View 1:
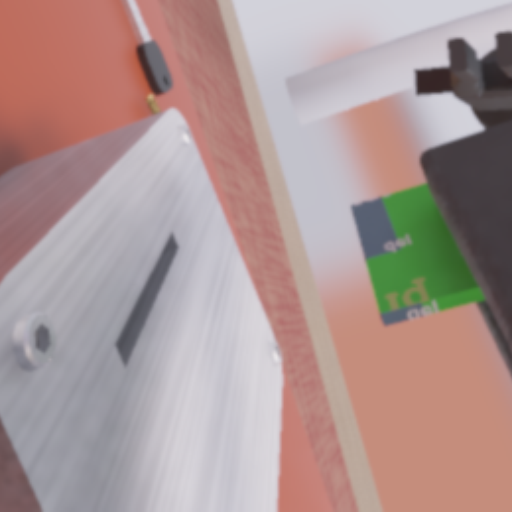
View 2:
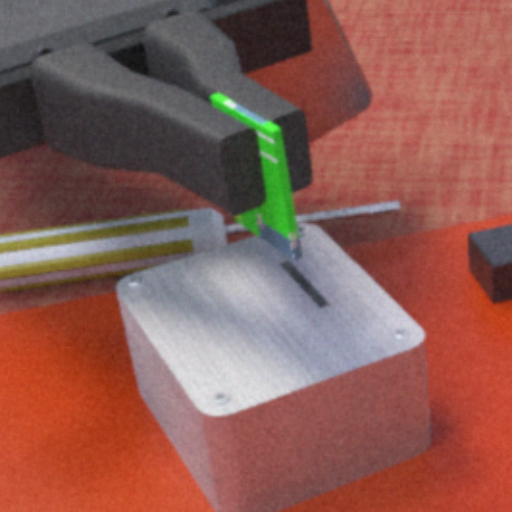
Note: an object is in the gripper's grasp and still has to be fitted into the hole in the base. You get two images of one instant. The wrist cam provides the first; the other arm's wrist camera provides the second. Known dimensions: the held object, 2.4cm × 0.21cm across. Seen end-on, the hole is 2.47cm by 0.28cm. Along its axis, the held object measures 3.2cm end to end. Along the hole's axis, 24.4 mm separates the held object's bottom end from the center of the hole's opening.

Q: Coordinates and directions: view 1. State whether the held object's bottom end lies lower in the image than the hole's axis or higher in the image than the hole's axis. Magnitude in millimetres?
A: Lower, 4.7 mm

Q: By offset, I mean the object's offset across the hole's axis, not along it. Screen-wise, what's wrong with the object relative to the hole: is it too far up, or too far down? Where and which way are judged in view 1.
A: It's too far down on the screen.

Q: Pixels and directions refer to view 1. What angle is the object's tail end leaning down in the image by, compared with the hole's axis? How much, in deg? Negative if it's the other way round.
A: 2

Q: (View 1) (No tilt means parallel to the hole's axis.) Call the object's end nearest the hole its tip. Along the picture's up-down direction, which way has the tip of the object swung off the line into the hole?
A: Upward

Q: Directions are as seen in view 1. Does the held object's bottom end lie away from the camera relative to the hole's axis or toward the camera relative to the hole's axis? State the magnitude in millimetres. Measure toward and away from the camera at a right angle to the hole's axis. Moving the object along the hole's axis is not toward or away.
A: Away, 19.1 mm

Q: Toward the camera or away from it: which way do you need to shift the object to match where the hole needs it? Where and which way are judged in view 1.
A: Toward

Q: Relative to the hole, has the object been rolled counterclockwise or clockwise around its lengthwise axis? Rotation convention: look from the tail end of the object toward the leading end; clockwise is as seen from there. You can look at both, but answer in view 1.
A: Counterclockwise

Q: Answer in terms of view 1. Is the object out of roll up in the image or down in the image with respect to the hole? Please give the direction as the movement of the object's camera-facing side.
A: Down

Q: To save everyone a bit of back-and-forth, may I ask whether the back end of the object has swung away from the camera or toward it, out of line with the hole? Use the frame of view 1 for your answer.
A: Away

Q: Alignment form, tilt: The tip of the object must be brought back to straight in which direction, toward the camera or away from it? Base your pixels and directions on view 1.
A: The tip must be brought back 2° away from the camera.
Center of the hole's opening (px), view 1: (152, 287)
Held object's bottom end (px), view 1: (364, 257)
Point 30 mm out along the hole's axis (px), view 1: (386, 209)
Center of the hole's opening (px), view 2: (304, 283)
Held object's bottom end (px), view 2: (268, 239)
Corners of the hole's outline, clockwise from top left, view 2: (278, 263), (288, 260), (330, 304), (320, 308)
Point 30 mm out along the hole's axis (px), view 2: (290, 176)
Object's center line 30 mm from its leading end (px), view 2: (246, 120)
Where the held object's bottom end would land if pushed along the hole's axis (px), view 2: (281, 327)
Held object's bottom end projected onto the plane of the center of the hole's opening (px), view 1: (211, 307)
